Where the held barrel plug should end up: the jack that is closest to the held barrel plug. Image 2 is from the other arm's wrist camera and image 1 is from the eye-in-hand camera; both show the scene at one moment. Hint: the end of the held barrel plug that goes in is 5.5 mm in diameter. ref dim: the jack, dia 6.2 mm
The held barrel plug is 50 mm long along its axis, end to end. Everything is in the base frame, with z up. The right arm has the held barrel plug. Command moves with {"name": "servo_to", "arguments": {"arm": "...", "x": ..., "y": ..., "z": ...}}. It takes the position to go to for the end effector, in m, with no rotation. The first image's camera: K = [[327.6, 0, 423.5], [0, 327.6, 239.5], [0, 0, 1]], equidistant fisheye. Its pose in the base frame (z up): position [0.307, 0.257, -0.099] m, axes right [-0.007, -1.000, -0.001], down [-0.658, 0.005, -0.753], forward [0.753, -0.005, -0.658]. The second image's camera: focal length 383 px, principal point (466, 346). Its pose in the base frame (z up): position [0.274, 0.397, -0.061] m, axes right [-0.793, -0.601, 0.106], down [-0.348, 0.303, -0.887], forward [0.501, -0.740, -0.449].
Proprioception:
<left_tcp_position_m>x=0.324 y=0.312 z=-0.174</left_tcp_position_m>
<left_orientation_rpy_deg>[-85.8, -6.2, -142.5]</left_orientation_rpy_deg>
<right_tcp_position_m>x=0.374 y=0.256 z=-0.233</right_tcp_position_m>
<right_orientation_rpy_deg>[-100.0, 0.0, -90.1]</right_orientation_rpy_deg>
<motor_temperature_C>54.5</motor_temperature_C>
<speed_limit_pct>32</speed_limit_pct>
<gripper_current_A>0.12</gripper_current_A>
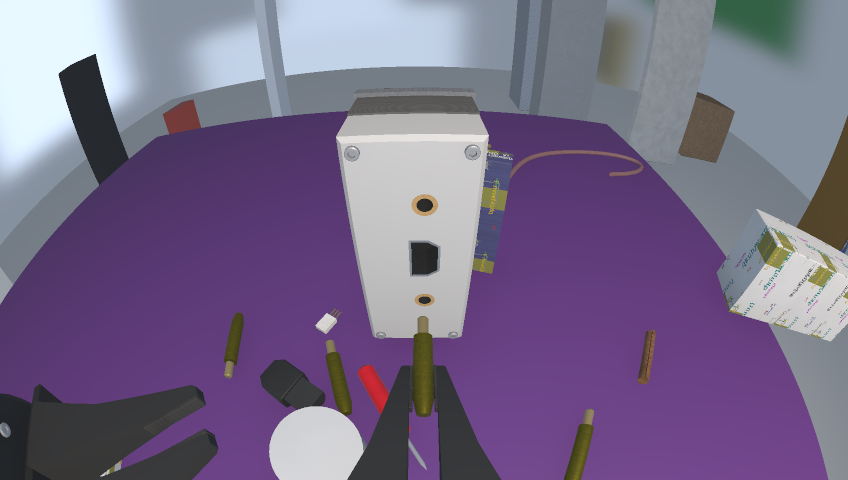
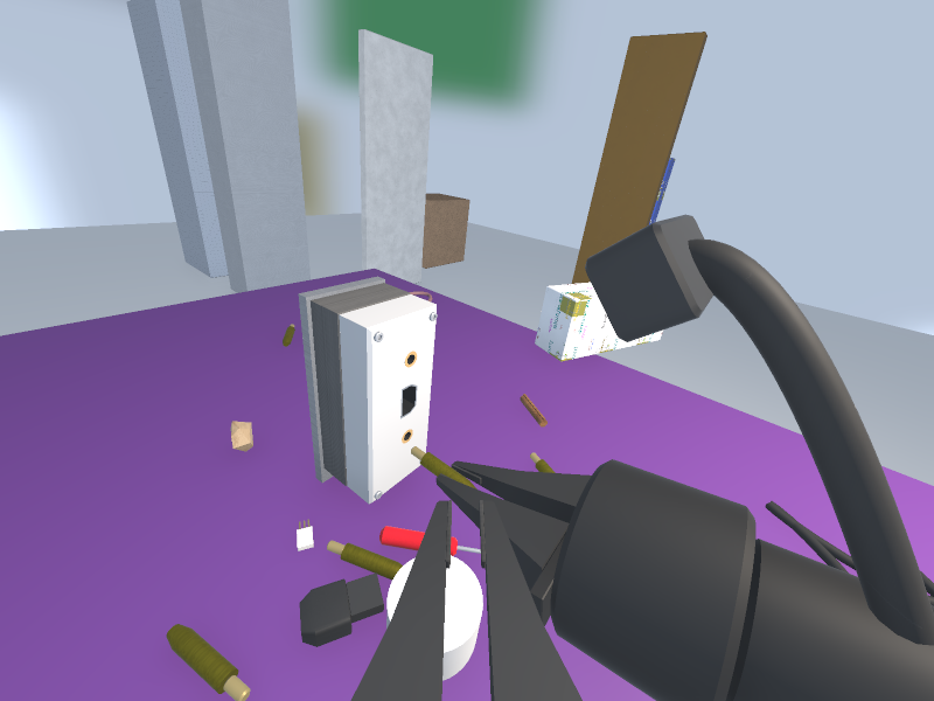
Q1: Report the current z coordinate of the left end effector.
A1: -0.174
